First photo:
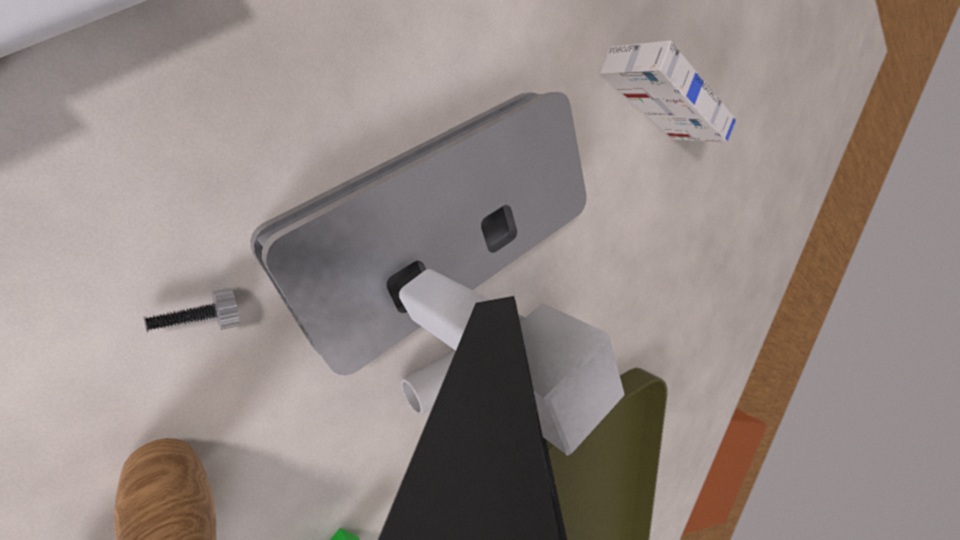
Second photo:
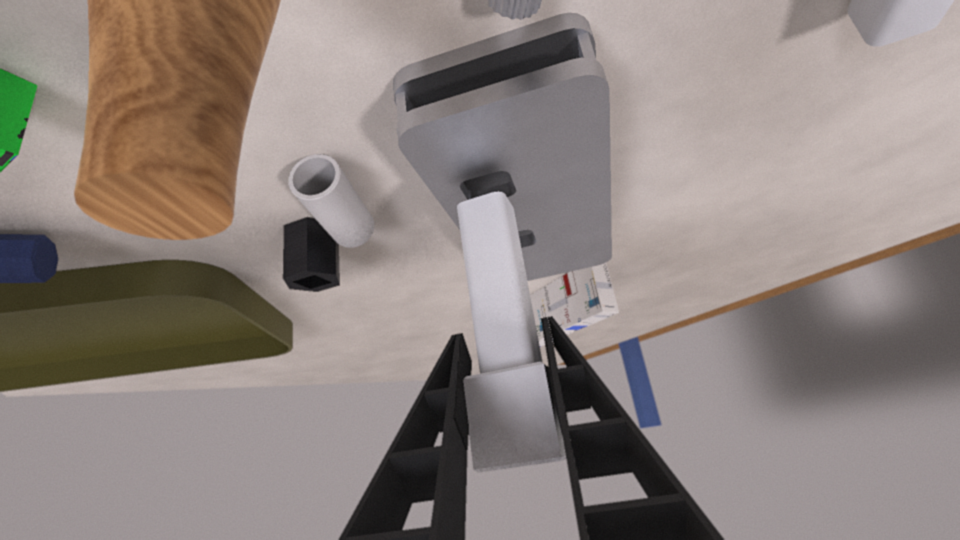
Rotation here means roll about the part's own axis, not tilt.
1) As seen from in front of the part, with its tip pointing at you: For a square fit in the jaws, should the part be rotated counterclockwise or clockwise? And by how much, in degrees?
8 degrees counterclockwise

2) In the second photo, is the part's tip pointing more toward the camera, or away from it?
away
